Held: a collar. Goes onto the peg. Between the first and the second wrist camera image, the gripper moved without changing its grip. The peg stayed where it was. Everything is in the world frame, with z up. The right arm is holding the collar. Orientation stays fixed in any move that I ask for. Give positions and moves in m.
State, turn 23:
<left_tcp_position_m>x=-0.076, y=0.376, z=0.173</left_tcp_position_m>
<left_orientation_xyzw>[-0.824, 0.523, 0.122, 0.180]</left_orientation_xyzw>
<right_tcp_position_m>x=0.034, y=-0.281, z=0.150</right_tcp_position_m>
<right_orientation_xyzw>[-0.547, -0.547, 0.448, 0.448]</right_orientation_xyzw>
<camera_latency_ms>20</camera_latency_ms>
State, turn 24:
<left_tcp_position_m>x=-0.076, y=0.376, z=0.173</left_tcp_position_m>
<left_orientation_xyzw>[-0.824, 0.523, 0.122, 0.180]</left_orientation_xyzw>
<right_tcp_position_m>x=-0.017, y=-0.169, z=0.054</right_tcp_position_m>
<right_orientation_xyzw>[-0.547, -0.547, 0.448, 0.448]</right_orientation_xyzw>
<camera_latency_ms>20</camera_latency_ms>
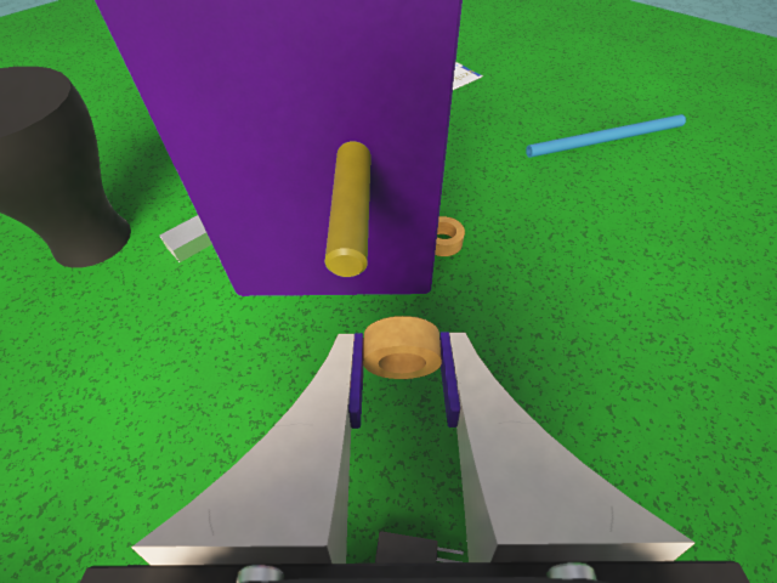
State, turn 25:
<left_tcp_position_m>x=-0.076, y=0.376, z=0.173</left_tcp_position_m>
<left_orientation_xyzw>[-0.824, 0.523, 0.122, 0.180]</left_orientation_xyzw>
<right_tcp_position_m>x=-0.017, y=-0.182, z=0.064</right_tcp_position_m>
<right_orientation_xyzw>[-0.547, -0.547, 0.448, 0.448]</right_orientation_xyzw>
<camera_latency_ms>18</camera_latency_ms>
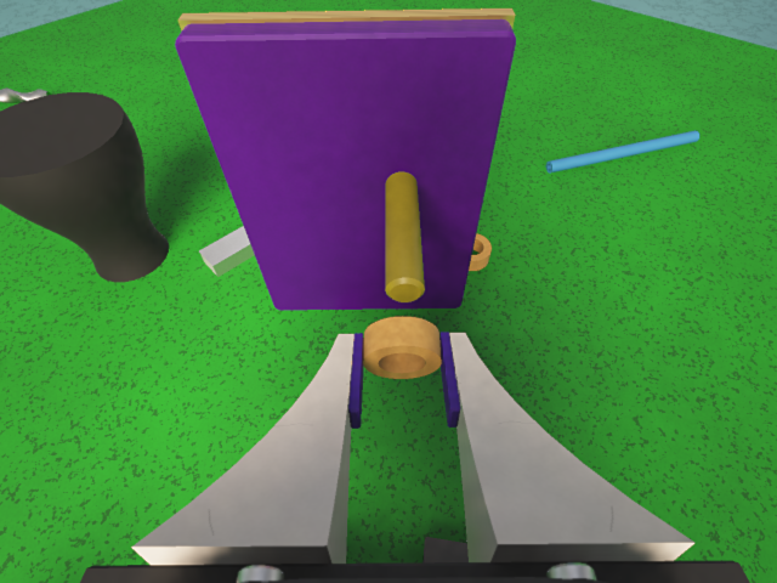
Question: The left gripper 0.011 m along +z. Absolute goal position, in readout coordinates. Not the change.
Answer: x=-0.076, y=0.376, z=0.184
